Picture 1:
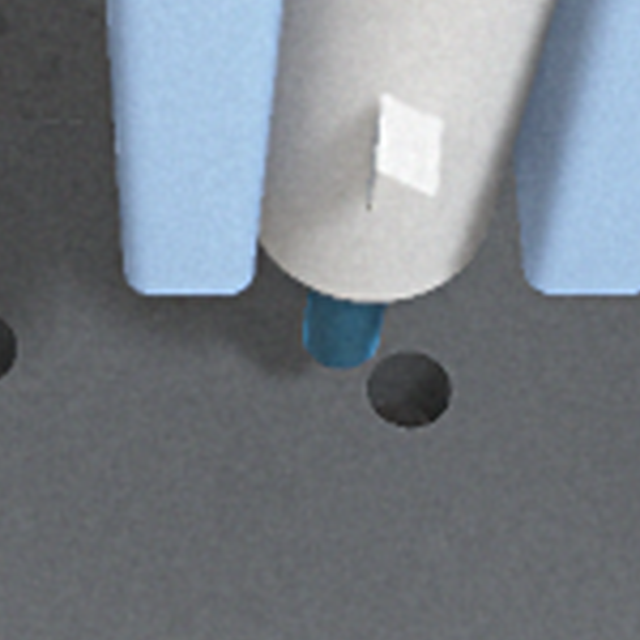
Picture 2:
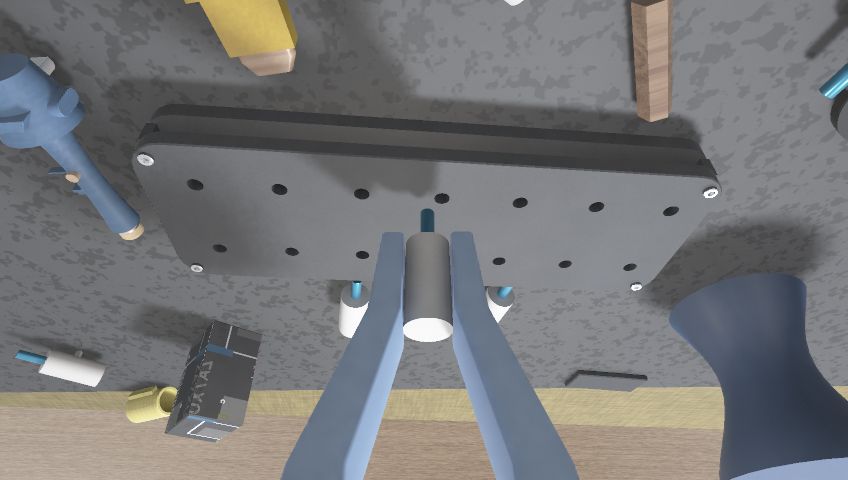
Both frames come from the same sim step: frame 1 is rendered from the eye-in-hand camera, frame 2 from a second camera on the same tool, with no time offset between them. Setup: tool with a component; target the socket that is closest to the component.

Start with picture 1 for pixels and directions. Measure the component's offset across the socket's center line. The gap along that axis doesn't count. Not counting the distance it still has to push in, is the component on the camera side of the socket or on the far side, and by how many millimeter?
On the camera side, 1.4 mm.
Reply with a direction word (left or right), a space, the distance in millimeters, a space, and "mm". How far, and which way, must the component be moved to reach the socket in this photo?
right 4.4 mm
